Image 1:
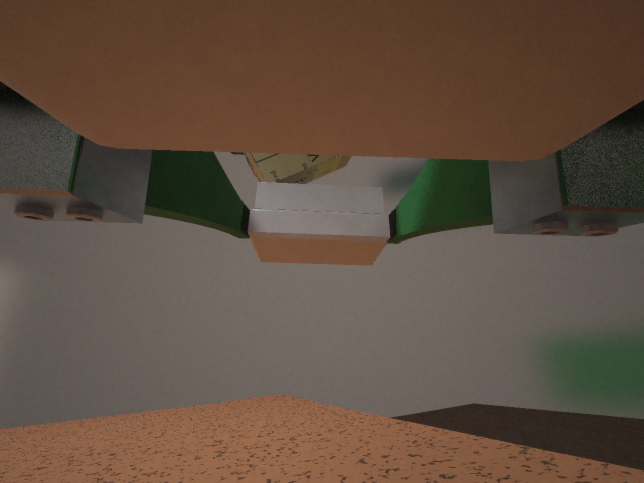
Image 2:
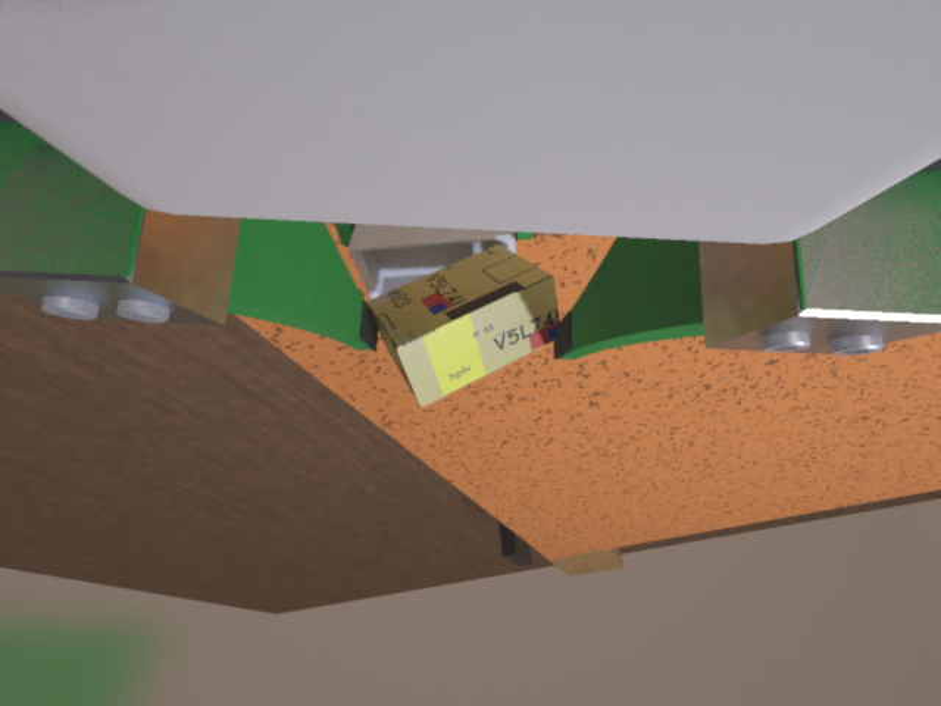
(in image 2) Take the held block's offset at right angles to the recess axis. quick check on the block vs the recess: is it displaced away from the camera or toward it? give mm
toward the camera, 2.6 mm
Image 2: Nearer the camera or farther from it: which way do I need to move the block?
Farther from it.
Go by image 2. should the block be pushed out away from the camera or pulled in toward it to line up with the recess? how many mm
pushed out away from the camera, 2.6 mm
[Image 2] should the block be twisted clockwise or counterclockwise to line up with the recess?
clockwise
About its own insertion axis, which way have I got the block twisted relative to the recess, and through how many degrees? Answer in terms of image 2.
Counterclockwise, through 3 degrees.
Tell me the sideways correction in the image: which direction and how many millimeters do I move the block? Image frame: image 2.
Left, 4.5 mm
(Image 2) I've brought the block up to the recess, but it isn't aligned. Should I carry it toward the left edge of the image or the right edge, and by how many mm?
The left edge, 4.5 mm
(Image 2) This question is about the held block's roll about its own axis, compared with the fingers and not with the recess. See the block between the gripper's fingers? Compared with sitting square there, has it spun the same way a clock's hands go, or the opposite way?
It has spun the opposite way to a clock's hands, by 17°.
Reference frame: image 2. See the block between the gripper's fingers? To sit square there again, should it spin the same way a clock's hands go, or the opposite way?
It should spin the same way as a clock's hands, by 17°.
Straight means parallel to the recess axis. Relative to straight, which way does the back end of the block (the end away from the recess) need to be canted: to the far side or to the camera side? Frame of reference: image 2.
Far side
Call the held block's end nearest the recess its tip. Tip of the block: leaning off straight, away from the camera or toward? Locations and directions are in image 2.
Away
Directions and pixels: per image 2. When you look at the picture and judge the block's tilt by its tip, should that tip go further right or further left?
The tip should go further right.
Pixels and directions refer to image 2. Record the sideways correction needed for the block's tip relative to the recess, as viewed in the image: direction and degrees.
Right, 24°
